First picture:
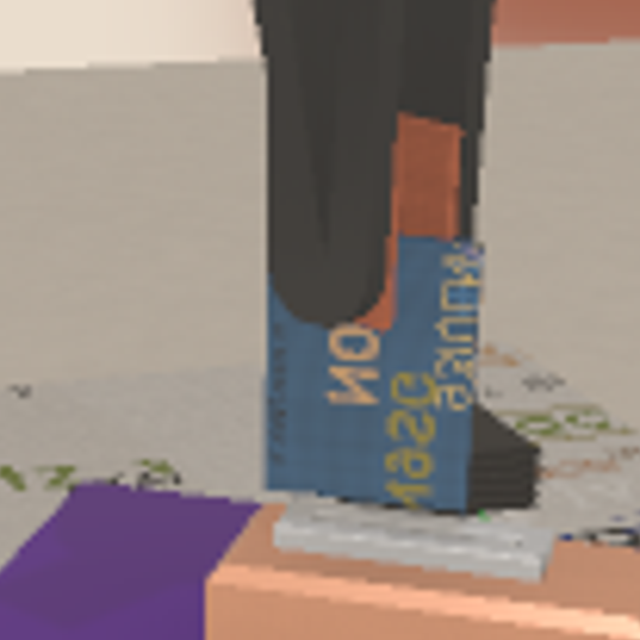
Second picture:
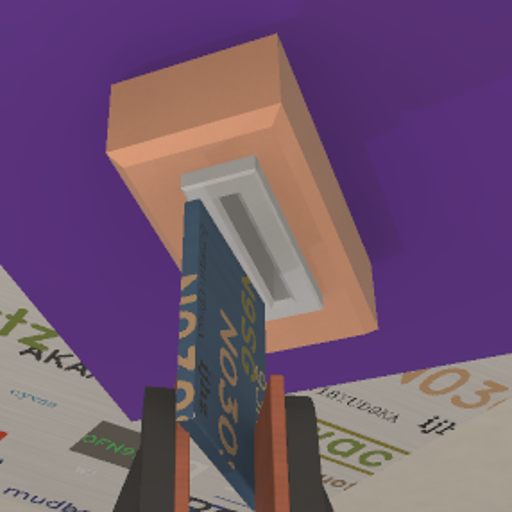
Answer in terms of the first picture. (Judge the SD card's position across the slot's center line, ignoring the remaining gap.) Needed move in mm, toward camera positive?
-1.3 mm

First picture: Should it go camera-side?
No.

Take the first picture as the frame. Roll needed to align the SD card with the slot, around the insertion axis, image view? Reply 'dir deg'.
cw 2

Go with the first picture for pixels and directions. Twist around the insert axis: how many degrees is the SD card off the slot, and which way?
2°, counterclockwise

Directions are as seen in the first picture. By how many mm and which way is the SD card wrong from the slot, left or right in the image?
6.1 mm left

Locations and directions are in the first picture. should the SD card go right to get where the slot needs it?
yes

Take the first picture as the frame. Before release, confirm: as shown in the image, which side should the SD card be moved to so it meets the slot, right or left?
Right

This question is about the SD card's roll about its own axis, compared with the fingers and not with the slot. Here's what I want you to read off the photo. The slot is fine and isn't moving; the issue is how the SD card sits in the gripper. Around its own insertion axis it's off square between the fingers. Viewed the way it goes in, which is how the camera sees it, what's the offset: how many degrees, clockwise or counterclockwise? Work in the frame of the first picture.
28 degrees counterclockwise

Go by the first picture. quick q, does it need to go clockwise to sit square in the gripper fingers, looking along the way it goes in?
yes

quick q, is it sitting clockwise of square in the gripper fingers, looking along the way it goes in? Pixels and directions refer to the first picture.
no
